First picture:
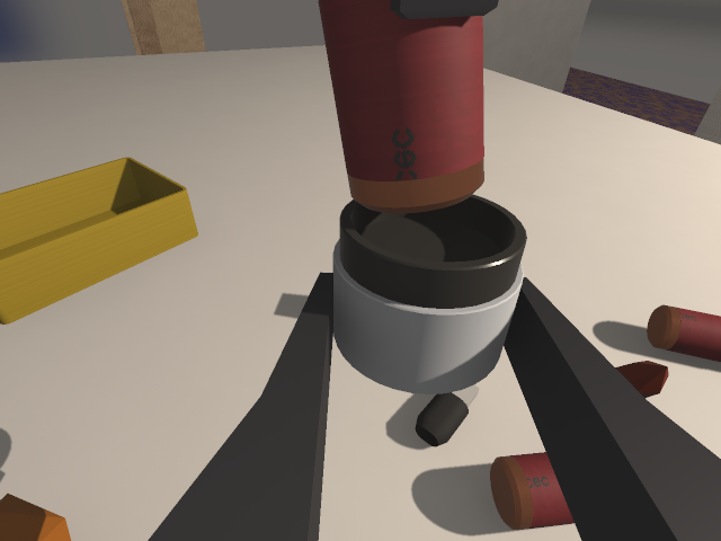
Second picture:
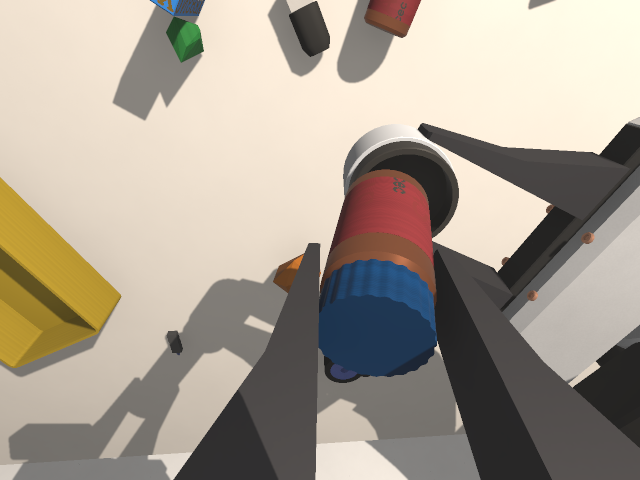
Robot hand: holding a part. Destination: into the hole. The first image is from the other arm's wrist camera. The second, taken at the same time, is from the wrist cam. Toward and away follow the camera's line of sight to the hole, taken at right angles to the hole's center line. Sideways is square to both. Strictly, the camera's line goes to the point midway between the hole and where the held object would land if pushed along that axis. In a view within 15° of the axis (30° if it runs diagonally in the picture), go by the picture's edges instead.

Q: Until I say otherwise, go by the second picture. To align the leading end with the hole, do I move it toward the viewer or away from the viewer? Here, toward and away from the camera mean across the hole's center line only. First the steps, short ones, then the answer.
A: The second picture: leading end at (385,205), hole at (403,201)
The first picture: leading end at (416,192), hole at (431,218)
Let g be the gap along the axis, d the offset away from the second picture's camera, and s the offset to the right in the second picture
s ≈ -6.6 mm
In the second picture it looks -1.5 mm out along the axis: 0.43 g + 0.9 d + 0.05 s = -1.5
In the first picture it looks 5.6 mm out along the axis: 0.91 g - 0.37 d - 0.21 s = 5.6
Solving: g = 3.4 mm, d = -2.9 mm
Answer: away
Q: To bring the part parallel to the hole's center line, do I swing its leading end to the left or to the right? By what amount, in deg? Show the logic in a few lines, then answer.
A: Leading end at (385,205)
50 mm back along its center line: (375,304)
If it were straight, that would be at (410,287)
The difference has a component of 39.3 px to the left
At about 4.0 px/mm, that's 39.3 / 4.0 = 9.8 mm
Its tail end leans asin(9.8 / 50) = 11° that way, so its leading end points to the right
Answer: left, 11°
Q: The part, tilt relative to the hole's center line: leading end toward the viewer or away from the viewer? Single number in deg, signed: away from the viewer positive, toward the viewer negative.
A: -3
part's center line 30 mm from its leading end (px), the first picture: (403,46)
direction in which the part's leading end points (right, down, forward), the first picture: [0.14, 0.88, 0.46]
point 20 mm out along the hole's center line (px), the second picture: (413,226)
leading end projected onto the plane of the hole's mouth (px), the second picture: (384,201)
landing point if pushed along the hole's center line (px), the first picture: (414,206)
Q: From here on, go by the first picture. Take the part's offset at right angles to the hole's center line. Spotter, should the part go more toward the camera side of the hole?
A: Yes
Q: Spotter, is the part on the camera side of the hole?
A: No
